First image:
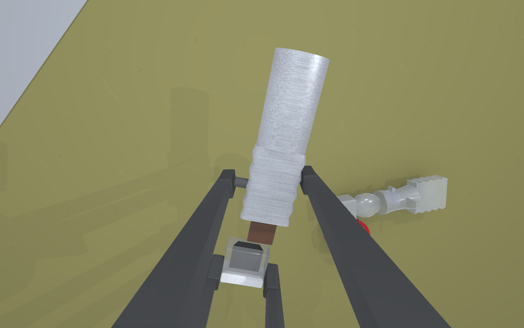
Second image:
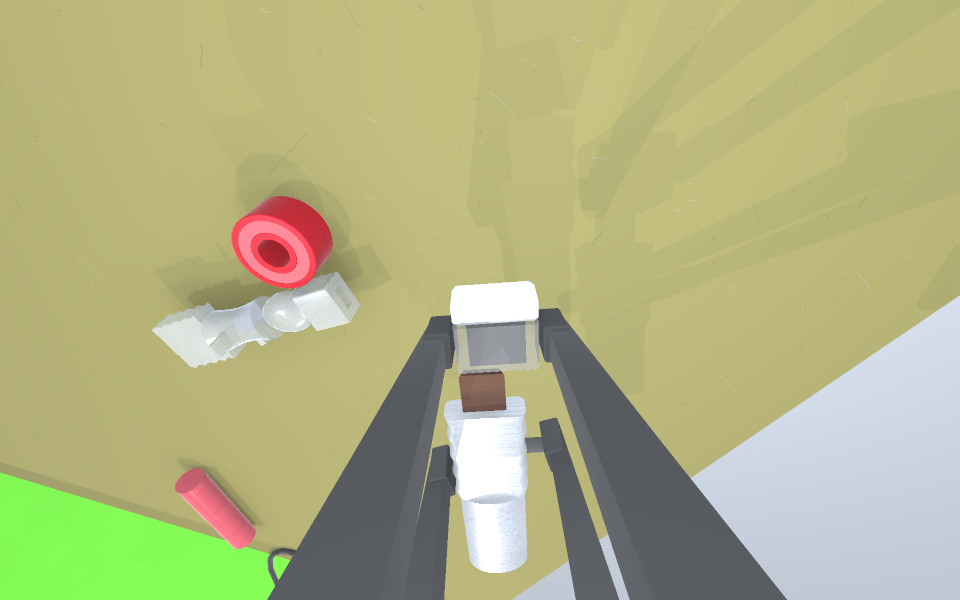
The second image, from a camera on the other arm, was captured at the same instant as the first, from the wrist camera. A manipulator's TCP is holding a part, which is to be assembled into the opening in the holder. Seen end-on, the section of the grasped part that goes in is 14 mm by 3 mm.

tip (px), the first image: (259, 241)
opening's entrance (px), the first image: (248, 245)
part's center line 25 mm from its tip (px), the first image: (268, 201)
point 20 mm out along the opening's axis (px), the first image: (255, 213)
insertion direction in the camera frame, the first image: [-0.20, 0.93, 0.30]
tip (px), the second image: (481, 372)
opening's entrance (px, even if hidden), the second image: (497, 359)
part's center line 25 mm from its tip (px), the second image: (486, 431)
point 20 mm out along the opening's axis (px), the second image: (501, 409)
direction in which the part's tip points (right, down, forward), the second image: [-0.07, -0.87, -0.48]
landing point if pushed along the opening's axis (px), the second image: (480, 361)
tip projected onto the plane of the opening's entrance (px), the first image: (258, 247)
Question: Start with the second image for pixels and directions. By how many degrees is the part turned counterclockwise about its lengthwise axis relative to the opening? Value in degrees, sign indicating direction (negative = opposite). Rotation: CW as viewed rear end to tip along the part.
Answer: 1
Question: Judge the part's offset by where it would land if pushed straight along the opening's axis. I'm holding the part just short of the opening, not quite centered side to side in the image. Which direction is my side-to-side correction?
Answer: Rightward.
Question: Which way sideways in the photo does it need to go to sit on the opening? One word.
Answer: right
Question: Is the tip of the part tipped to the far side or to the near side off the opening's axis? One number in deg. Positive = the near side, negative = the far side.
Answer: 0
